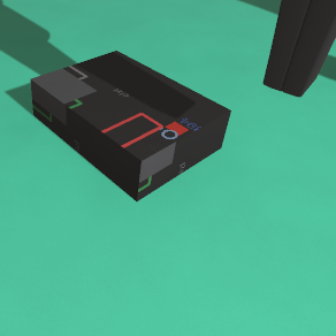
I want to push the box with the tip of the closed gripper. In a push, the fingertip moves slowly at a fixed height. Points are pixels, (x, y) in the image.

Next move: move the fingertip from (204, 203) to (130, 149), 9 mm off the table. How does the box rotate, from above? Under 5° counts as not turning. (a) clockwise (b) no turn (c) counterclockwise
a
